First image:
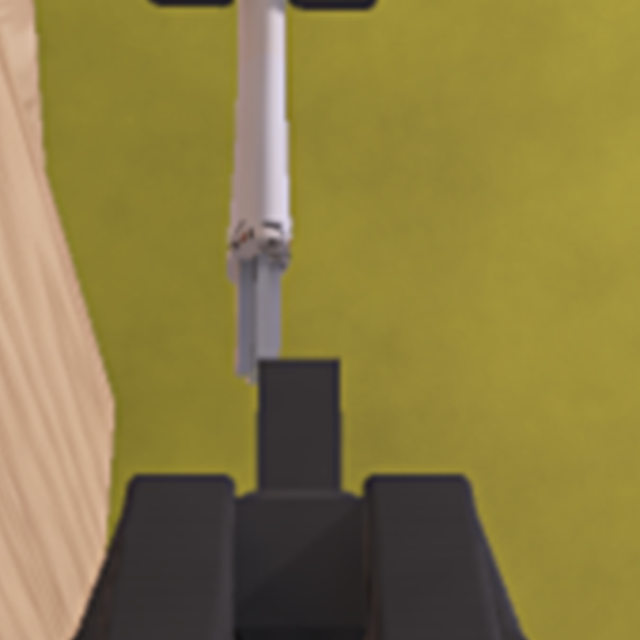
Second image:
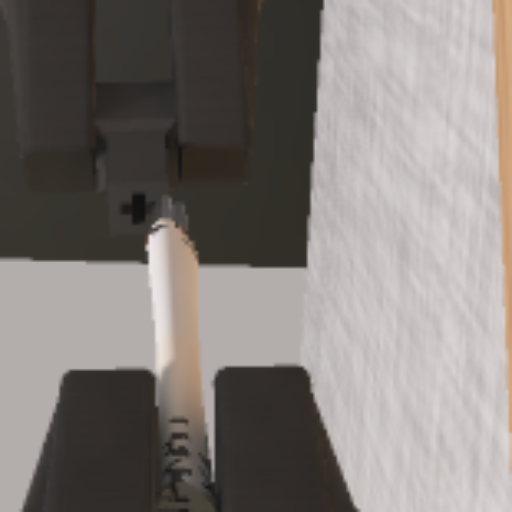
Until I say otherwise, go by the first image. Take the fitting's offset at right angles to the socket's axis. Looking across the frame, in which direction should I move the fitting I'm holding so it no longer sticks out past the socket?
To the right.

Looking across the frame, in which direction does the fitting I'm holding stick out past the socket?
To the left.
